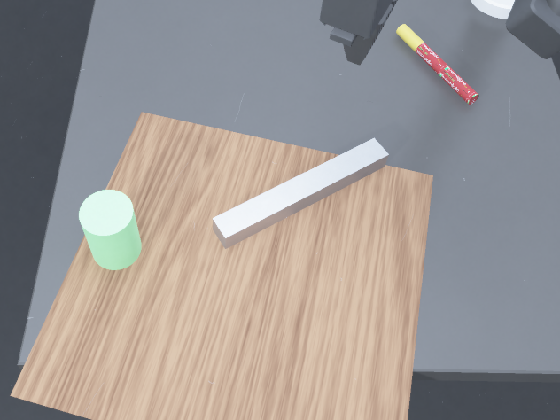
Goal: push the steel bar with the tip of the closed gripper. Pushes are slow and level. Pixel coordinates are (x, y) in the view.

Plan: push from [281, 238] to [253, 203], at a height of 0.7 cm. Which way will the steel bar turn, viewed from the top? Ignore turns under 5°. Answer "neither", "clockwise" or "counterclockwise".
clockwise
